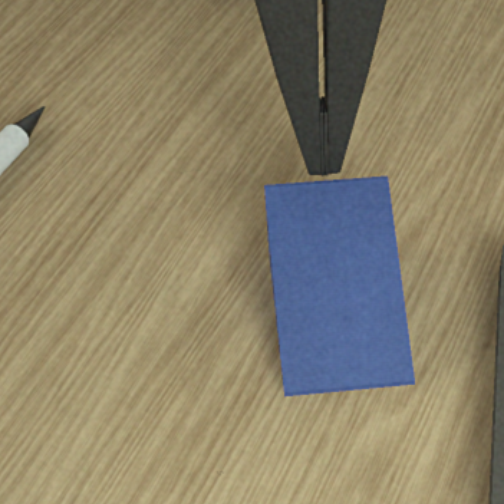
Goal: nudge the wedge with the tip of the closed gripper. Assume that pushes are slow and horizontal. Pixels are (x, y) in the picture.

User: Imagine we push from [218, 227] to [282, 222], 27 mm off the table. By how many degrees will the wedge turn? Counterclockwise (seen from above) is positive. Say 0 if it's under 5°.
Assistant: -14
